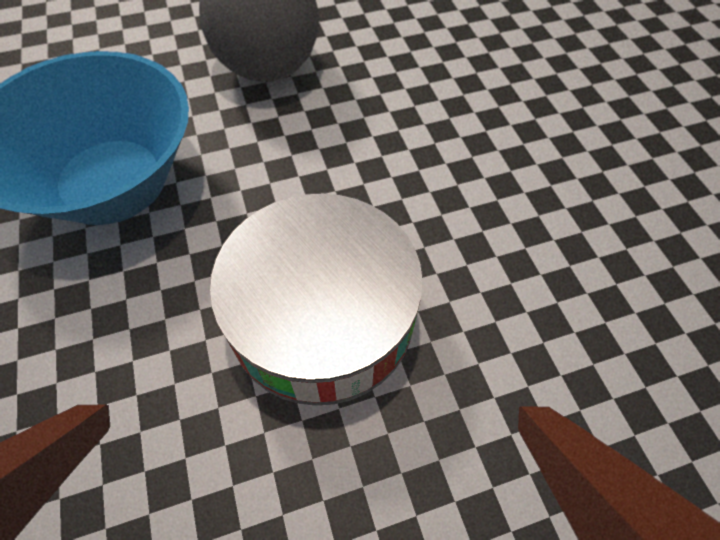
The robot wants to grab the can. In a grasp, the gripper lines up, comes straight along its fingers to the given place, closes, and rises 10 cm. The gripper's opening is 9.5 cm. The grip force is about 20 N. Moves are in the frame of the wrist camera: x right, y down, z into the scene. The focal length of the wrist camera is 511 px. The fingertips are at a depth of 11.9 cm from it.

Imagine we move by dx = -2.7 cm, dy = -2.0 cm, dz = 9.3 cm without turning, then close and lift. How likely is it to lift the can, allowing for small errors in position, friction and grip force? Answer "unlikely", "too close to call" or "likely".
unlikely

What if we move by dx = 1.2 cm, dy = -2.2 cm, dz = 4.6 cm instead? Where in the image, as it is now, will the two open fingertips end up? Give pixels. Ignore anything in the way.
[217, 307] and [511, 309]

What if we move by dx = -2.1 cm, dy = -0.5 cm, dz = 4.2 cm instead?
[106, 361] and [409, 363]

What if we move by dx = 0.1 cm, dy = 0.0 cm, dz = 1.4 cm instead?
[139, 400] and [504, 401]

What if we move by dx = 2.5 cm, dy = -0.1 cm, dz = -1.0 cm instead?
[205, 422] and [649, 424]

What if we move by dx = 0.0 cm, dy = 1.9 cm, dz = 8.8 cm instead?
[216, 399] and [450, 400]

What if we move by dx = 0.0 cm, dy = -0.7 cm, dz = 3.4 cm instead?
[165, 359] and [483, 361]

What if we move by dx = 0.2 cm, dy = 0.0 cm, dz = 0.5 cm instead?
[129, 409] and [522, 411]
